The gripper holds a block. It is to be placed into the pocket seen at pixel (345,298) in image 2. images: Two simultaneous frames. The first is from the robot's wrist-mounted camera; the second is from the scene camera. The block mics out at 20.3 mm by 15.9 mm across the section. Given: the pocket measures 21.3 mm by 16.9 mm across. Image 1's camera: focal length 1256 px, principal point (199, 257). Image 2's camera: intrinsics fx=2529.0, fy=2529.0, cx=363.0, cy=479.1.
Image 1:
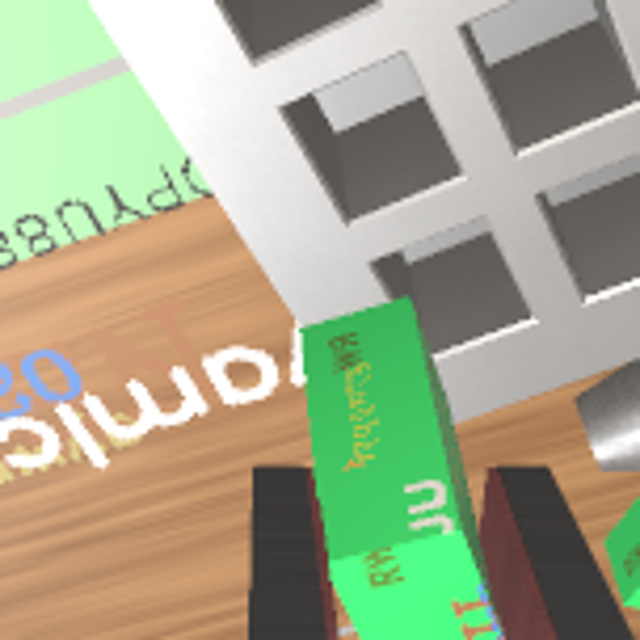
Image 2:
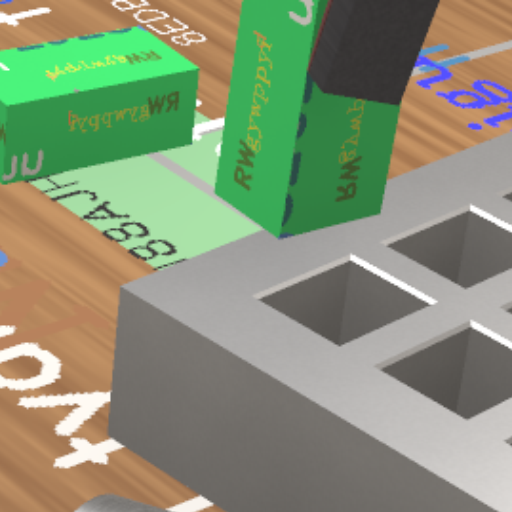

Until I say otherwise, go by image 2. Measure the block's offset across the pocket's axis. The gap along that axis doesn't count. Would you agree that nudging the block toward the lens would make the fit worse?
No

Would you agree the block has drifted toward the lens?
No

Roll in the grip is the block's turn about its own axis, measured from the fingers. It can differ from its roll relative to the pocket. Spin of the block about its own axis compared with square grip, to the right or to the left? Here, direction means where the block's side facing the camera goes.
Right

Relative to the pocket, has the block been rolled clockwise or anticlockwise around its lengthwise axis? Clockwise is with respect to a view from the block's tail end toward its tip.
Clockwise

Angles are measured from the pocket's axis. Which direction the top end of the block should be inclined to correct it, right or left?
It should be inclined to the left.

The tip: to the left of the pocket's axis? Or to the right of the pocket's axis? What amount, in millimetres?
Left, 9.2 mm

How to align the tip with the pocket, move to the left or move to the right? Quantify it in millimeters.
Right, 9.2 mm
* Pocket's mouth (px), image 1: (454, 292)
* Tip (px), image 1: (375, 364)
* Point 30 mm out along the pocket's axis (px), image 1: (492, 443)
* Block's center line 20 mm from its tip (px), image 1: (392, 466)
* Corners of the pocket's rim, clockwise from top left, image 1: (372, 263), (484, 219), (534, 320), (428, 359)
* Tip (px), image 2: (297, 203)
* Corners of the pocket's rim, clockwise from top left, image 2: (257, 296), (351, 256), (432, 301), (339, 343)
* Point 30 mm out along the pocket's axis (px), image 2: (371, 120)
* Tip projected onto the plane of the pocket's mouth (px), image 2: (290, 260)
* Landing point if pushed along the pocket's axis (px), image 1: (367, 317)

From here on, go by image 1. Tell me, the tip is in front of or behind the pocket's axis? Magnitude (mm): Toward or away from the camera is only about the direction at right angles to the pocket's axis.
Behind, 1.6 mm

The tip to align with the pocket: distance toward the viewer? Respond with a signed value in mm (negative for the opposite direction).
1.6
